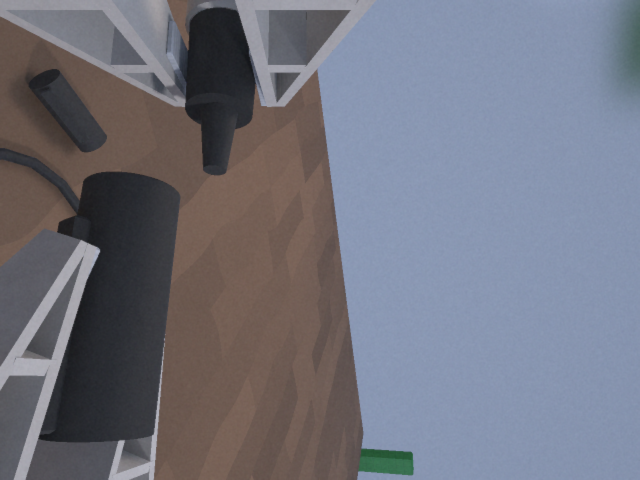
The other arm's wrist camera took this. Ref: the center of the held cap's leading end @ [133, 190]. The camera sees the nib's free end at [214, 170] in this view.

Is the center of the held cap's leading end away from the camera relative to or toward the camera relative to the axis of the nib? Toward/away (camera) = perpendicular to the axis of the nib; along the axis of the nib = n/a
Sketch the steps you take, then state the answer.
Leading end at [133, 190], nib at [214, 170]
Gap along the axis ≈ 2.0 mm
Pushed straight on, it lands at [135, 179]
Its miss has a component of 20.2 px away from the camera
Scale that way ≈ 2.35 px/mm
Offset = 20.2 / 2.35 = 8.6 mm
Answer: away
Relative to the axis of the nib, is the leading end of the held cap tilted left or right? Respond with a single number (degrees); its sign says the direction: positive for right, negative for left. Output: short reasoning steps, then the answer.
Leading end at [133, 190]
30 mm back along its center line: [108, 368]
If it were straight, that would be at [110, 368]
The difference has a component of 2.2 px left
At about 6.99 px/mm, that's 2.2 / 6.99 = 0.3 mm
Its rear end leans asin(0.3 / 30) = 1° that way, so its leading end points right
Answer: 1
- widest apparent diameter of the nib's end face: 24 px
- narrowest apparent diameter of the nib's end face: 10 px
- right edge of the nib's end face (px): [226, 172]
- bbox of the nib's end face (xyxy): [203, 165, 226, 175]
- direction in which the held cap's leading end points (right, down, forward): [0.02, -0.96, 0.29]
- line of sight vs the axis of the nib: 65 degrees
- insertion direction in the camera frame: [0.00, -0.96, 0.29]
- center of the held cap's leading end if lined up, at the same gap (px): [213, 181]
